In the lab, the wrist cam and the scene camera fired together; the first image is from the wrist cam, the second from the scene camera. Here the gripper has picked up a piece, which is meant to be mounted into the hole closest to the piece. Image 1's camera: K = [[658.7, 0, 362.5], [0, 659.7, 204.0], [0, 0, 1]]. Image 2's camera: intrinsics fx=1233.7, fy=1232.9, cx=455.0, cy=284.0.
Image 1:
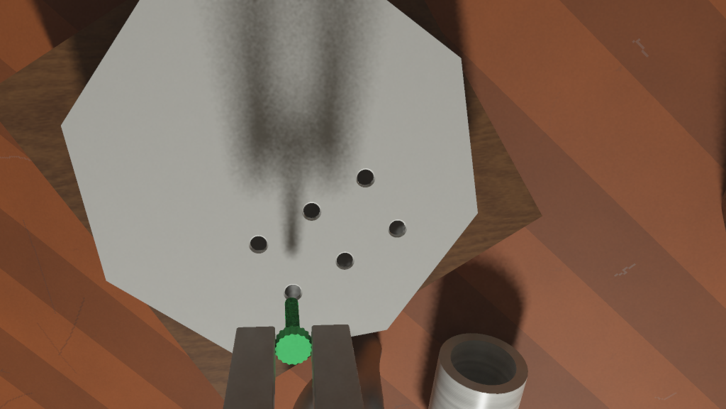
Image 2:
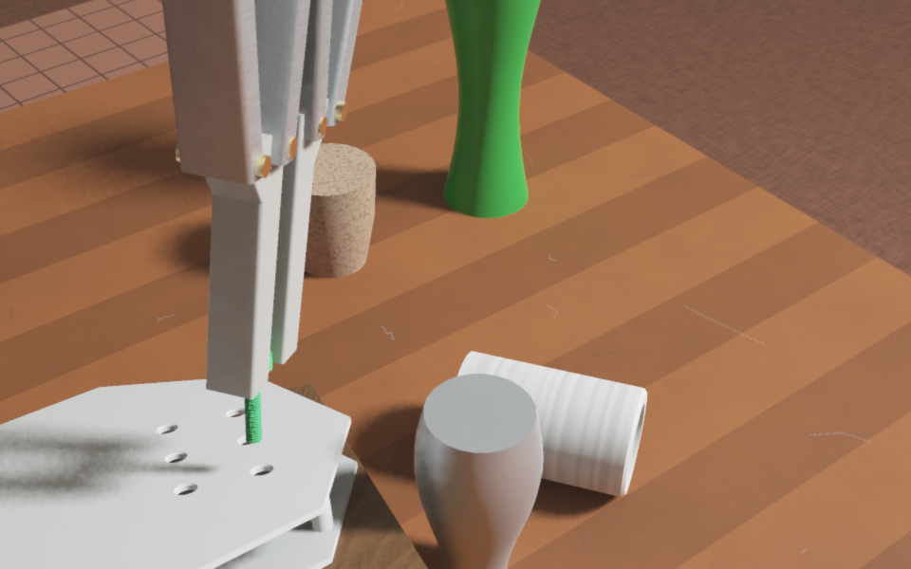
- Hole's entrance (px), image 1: (292, 292)
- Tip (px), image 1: (291, 302)
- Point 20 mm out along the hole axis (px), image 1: (293, 322)
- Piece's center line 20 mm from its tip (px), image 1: (293, 343)
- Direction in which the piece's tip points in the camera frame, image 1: [-0.12, -0.40, 0.91]
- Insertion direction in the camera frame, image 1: [-0.10, -0.28, 0.95]
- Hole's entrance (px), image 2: (261, 470)
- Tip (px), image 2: (254, 440)
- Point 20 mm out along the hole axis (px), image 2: (248, 394)
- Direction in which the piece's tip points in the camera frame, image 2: [-0.03, 0.94, 0.34]
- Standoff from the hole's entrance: 8.3 mm
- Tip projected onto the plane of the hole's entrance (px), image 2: (259, 470)
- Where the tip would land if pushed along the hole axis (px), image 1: (291, 291)

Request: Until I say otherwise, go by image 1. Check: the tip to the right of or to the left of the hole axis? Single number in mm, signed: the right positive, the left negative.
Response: -0.4

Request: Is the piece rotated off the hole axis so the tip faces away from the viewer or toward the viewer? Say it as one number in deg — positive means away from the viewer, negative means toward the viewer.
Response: -7

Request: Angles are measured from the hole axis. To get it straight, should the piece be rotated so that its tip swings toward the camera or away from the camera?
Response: Away from the camera

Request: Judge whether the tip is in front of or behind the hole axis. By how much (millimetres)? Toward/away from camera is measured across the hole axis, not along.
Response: In front, 0.5 mm
